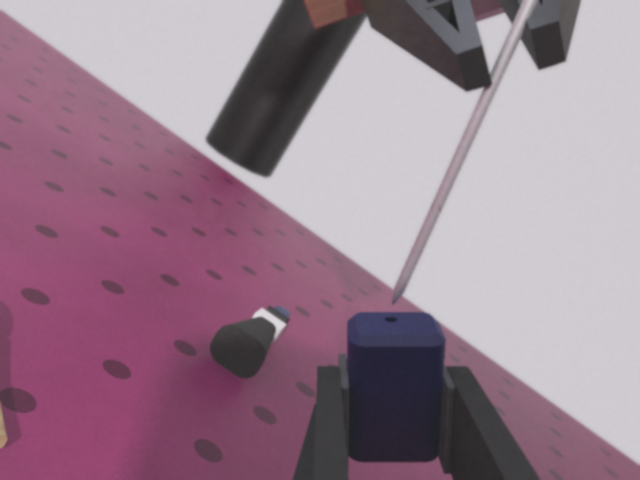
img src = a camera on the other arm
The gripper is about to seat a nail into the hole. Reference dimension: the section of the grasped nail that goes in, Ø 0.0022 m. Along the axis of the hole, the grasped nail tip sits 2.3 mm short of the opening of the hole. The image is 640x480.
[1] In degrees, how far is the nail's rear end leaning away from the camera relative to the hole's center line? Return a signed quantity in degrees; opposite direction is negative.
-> -3
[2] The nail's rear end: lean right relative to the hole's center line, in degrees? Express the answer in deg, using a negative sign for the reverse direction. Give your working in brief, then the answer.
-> Tip at (392, 304)
50 mm back along its center line: (506, 53)
If it were straight, that would be at (402, 33)
The difference has a component of 103.6 px right
At about 6.1 px/mm, that's 103.6 / 6.1 = 17.0 mm
Its rear end leans asin(17.0 / 50) = 20° that way, so its tip points left
=> +20
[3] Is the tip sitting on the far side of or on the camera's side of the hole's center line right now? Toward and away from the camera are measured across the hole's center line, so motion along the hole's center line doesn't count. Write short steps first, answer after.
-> Tip at (392, 304), hole at (390, 319)
Gap along the axis ≈ 2.3 mm
Pushed straight in, it lands at (392, 315)
Its miss has a component of 4.2 px away from the camera
Scale that way ≈ 2.18 px/mm
Offset = 4.2 / 2.18 = 1.9 mm
=> far side
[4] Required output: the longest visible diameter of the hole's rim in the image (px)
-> 13
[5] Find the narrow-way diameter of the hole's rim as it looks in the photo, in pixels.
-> 5
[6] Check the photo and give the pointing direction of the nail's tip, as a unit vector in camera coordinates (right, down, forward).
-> [-0.33, 0.86, 0.38]
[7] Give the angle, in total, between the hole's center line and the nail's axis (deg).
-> 20
